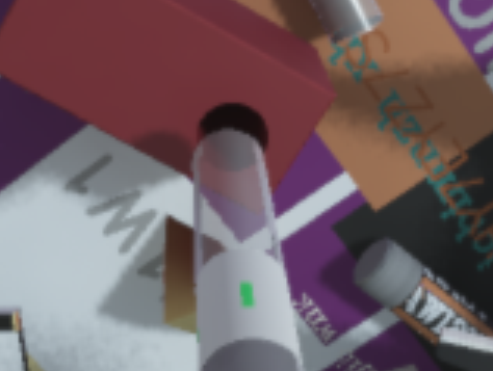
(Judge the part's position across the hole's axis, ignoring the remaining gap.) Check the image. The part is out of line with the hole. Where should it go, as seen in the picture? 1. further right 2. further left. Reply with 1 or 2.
1

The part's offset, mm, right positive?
-1.2 mm

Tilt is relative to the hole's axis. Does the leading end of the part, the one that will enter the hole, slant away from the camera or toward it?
toward

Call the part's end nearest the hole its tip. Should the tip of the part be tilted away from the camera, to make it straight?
Yes

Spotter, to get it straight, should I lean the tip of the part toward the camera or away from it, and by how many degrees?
Away from the camera, 4°
